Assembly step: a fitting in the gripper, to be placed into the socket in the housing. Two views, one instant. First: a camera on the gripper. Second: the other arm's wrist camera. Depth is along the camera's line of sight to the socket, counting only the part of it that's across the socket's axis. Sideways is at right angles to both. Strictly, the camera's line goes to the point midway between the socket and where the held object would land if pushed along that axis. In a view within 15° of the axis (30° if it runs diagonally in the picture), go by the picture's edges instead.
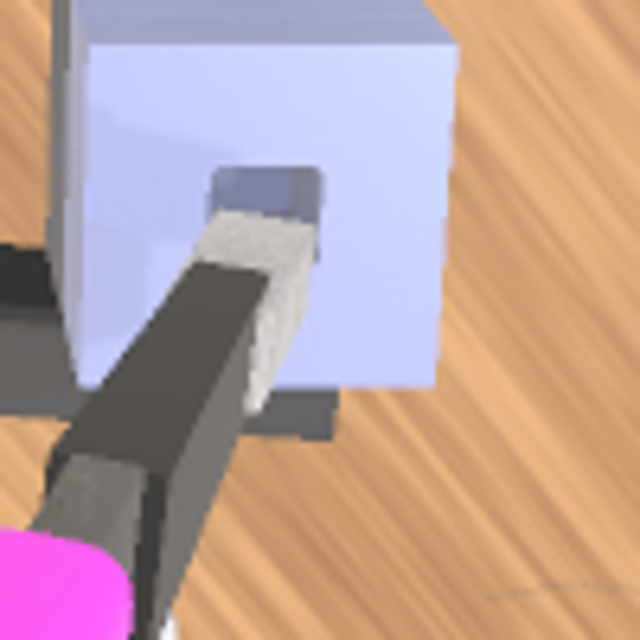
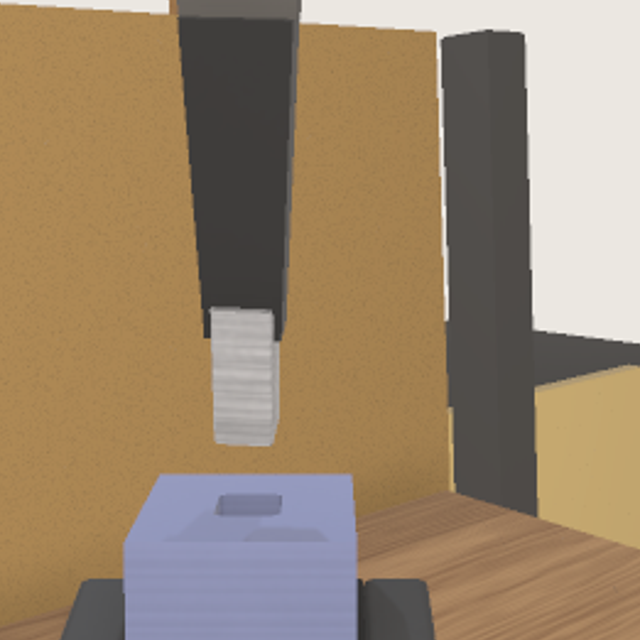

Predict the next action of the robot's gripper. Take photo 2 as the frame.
Swing the fitting's tail end 18.1° away from the camera, pivoting on its tip. Roll it 4.7° counterclockwise, as seen from its tail end. Shift the fitting 1.3 mm away from the camera. Then slide it straight in.
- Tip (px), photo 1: (260, 263)
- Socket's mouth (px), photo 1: (264, 219)
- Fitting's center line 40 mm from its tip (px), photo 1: (77, 600)
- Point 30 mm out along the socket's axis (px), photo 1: (369, 436)
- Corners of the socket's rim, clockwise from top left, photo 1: (210, 165), (323, 165), (318, 271), (206, 272)
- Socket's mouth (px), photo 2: (249, 504)
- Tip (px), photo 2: (247, 429)
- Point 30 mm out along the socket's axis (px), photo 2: (247, 171)
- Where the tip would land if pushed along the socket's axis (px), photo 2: (247, 509)
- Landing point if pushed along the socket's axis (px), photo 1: (240, 219)
